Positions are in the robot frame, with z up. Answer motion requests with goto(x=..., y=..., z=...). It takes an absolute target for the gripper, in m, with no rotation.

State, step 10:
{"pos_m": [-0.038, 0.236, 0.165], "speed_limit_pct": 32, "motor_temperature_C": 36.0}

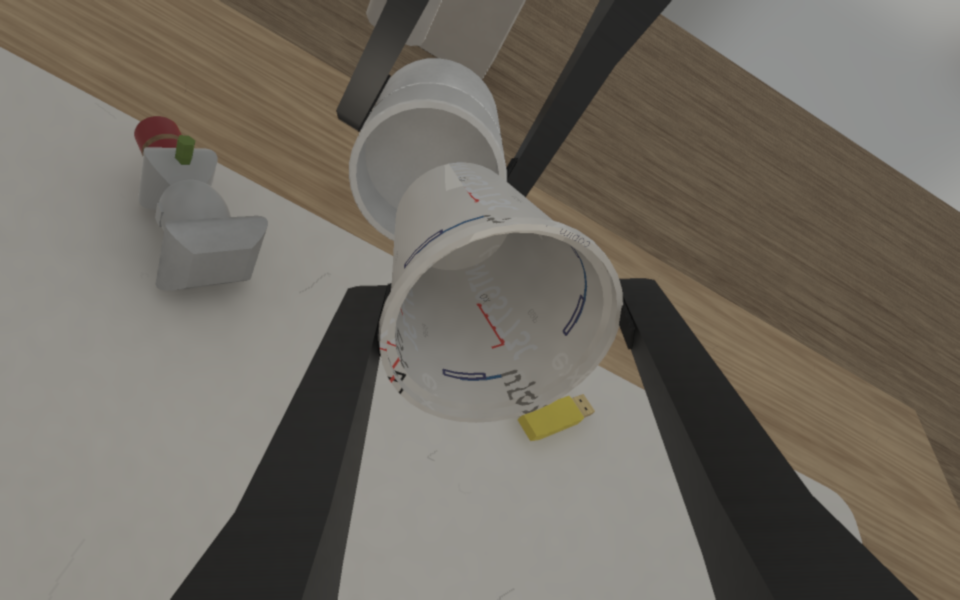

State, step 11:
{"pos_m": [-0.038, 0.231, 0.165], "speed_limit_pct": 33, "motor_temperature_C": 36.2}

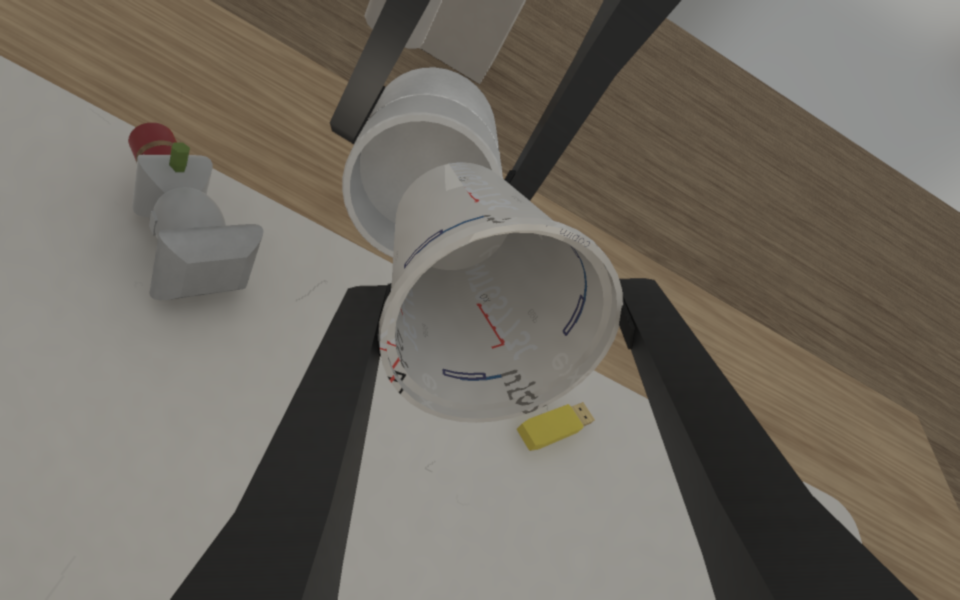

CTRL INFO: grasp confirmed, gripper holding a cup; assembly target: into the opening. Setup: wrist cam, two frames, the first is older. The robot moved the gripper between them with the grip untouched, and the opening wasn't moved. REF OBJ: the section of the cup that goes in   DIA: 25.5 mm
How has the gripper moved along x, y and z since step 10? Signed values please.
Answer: [0.000, -0.005, 0.000]
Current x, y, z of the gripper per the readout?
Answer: [-0.038, 0.231, 0.165]
